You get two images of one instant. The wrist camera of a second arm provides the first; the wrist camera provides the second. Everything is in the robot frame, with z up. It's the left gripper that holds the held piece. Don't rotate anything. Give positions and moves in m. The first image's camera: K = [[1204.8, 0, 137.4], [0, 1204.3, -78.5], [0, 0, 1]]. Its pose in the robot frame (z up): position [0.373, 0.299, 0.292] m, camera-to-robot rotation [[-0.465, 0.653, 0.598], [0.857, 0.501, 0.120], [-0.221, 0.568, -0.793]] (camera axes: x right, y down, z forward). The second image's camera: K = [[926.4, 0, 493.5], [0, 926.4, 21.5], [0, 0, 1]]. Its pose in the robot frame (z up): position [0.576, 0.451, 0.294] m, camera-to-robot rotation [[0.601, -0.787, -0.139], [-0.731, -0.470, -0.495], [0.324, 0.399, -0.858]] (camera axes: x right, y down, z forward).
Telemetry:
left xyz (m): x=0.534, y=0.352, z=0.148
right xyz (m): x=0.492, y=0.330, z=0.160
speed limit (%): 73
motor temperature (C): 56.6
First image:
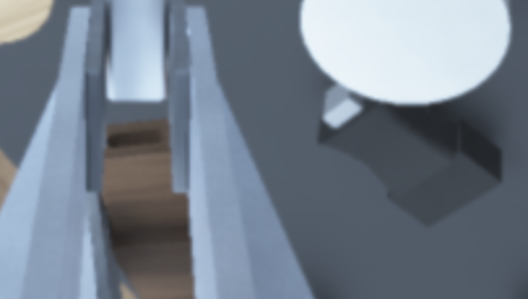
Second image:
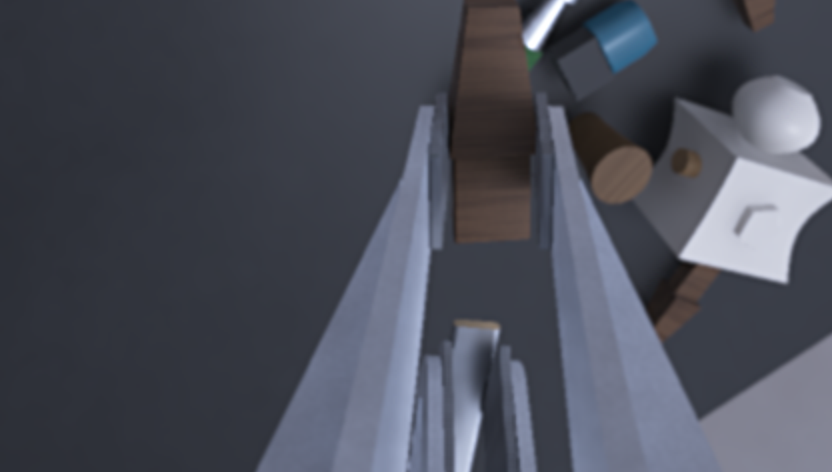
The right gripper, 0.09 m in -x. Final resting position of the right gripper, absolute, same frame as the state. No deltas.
x=0.402, y=0.330, z=0.160
